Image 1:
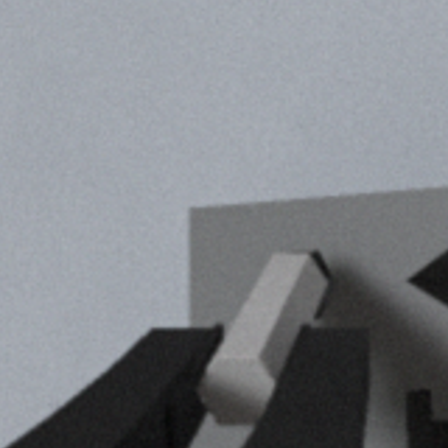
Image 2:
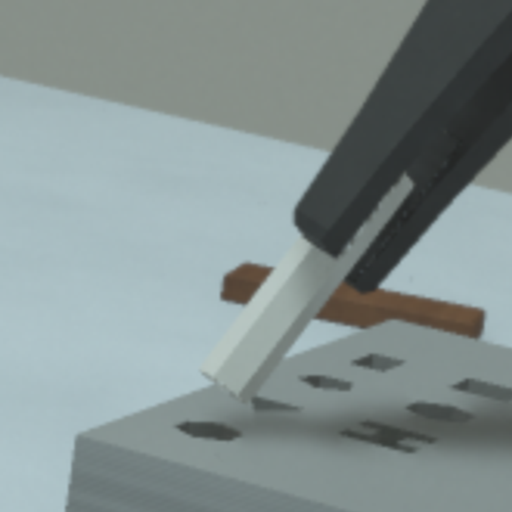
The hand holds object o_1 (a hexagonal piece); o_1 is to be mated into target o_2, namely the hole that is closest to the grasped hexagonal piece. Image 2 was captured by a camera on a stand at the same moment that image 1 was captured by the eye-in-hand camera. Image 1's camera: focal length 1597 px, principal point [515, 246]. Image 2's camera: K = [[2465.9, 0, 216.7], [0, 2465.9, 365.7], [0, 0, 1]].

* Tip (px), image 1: [292, 282]
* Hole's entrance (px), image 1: [303, 285]
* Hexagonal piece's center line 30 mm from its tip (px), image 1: [251, 366]
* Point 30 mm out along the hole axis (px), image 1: [128, 274]
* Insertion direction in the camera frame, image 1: [0.48, 0.06, 0.88]
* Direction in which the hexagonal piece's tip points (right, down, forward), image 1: [0.00, -0.25, 0.97]
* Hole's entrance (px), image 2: [208, 430]
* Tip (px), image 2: [222, 388]
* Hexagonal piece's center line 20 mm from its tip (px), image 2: [313, 268]
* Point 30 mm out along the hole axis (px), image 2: [241, 208]
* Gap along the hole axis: 0.54 cm
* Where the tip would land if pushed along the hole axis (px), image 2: [216, 426]
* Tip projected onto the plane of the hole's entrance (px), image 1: [320, 284]
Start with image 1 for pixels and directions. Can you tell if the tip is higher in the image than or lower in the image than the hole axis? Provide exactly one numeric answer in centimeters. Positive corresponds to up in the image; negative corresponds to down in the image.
0.03
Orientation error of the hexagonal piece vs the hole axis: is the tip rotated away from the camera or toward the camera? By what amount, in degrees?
Away, 30 degrees
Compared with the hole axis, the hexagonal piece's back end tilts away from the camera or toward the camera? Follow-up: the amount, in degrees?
Toward, 30 degrees
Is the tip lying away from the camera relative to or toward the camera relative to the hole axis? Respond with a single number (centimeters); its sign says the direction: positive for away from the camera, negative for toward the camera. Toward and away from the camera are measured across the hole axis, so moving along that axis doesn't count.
-0.25
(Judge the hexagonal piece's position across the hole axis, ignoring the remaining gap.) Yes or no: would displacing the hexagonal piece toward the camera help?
No
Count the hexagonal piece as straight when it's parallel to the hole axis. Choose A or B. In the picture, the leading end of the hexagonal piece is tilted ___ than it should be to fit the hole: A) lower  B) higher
B
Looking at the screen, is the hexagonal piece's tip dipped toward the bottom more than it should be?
No
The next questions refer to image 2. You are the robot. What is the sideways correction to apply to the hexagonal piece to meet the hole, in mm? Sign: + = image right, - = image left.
-0.9 mm
